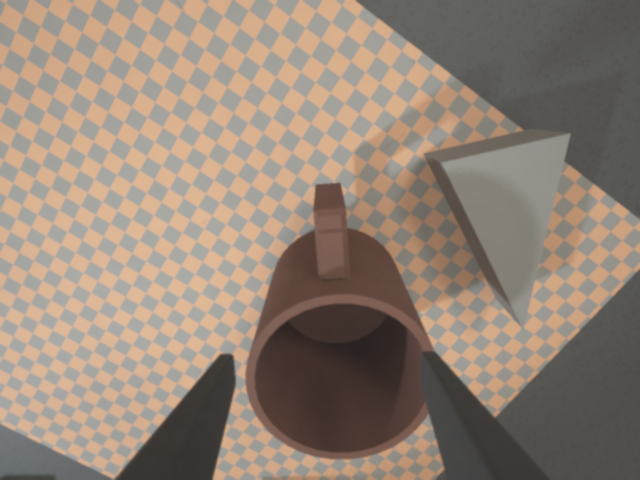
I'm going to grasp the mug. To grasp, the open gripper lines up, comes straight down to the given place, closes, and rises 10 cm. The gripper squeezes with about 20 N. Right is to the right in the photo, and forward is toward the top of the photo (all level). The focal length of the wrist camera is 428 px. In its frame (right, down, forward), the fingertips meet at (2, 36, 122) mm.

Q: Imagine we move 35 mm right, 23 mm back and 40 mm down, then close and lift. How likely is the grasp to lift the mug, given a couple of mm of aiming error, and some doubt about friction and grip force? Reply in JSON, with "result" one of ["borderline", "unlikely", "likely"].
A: {"result": "likely"}

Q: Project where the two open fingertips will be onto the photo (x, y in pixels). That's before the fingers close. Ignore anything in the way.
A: (348, 359) and (484, 357)

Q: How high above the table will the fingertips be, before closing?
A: 79 mm
